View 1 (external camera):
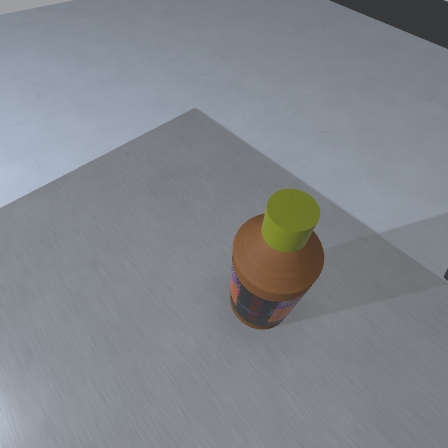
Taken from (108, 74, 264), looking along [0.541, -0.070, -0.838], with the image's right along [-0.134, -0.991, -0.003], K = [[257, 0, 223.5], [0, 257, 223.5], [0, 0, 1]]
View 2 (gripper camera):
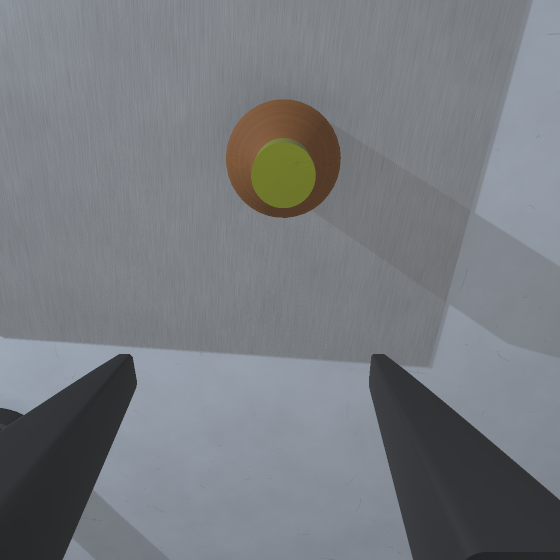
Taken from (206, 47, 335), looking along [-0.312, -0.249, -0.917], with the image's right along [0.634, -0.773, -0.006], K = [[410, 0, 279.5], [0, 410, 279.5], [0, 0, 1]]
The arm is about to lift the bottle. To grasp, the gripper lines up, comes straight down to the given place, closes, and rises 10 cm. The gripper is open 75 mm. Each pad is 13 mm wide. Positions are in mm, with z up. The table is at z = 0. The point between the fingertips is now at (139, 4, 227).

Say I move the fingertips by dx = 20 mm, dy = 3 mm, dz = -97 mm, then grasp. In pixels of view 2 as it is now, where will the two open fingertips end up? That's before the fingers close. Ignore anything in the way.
(212, 230) and (357, 230)

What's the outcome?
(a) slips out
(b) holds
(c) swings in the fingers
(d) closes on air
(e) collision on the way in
d

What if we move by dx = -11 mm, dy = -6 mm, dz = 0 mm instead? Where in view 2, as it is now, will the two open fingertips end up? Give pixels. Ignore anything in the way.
(133, 400) and (359, 400)

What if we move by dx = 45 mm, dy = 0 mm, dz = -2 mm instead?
(217, 266) and (476, 265)
